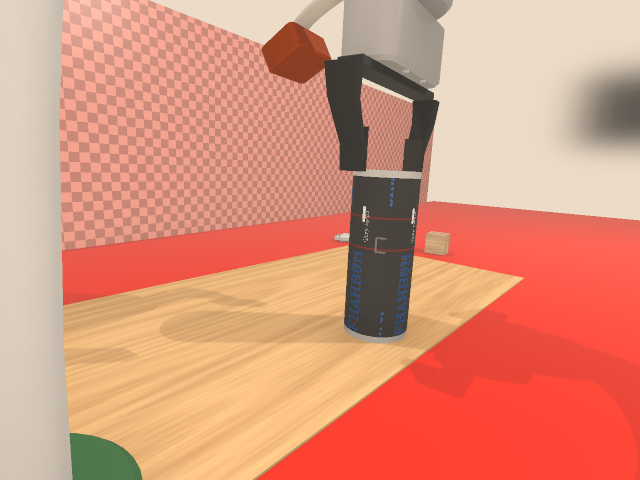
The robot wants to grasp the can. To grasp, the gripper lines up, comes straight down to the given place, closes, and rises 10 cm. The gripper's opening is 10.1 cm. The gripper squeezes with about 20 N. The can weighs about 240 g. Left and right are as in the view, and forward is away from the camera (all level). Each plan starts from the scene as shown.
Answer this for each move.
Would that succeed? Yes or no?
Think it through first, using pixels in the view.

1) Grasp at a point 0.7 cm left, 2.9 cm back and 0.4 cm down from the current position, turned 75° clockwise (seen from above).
Open fingertips: (317, 173) and (457, 181)
Their height above the table: 12.9 cm
Way in: clear.
The fingers overlap it by 0.5 cm from their tips.
They only catch its edge, so the first finger pushes it aside.
Answer: No

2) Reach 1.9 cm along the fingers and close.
Open fingertips: (353, 198) and (408, 193)
Their height above the table: 11.4 cm
Way in: clear.
The fingers overlap it by 2.0 cm from their tips.
Width at the pads: 5.2 cm
Once gripped, the pads press on it head-on.
Weight: about 240 g
Center of mass: (380, 253), 0.1 cm horizontally from the middle of where it's gripped
The pads can hold that.
Answer: Yes

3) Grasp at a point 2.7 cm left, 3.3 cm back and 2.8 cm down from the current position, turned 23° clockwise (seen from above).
Open fingertips: (292, 212) and (403, 208)
Their height above the table: 10.5 cm
Way in: a finger hits the can at (401, 171).
Answer: No

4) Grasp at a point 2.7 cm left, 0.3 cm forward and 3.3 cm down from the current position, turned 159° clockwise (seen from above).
Open fingertips: (338, 218) and (357, 205)
Their height above the table: 10.0 cm
Way in: clear.
The fingers overlap it by 3.4 cm from their tips.
They meet a corner or a slope.
That's too steep for friction to hold.
Answer: No

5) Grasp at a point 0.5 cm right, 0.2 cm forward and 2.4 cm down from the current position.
Open fingertips: (360, 206) and (412, 199)
Their height above the table: 10.9 cm
Way in: clear.
The fingers overlap it by 2.5 cm from their tips.
Width at the pads: 5.3 cm
Once gripped, the pads press on it head-on.
Weight: about 240 g
Center of mass: (380, 253), 0.3 cm horizontally from the middle of where it's gripped
The pads can hold that.
Answer: Yes

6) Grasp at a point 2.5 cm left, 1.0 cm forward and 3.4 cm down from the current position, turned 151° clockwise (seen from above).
Open fingertips: (350, 219) and (352, 205)
Their height above the table: 9.9 cm
Way in: clear.
The fingers overlap it by 3.5 cm from their tips.
They meet a corner or a slope.
That's too steep for friction to hold.
Answer: No

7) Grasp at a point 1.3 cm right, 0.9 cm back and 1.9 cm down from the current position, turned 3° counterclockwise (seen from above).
Open fingertips: (378, 200) and (422, 194)
Their height above the table: 11.4 cm
Way in: clear.
The fingers overlap it by 2.0 cm from their tips.
Width at the pads: 4.9 cm
Once gripped, the pads press on it about 15° from head-on.
Weight: about 240 g
Center of mass: (380, 253), 1.6 cm horizontally from the middle of where it's gripped
The pads can hold that.
Answer: Yes

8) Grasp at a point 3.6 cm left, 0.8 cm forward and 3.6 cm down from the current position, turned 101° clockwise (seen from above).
Open fingertips: (298, 206) and (388, 221)
Their height above the table: 9.7 cm
Way in: a finger hits the can at (398, 171).
Answer: No
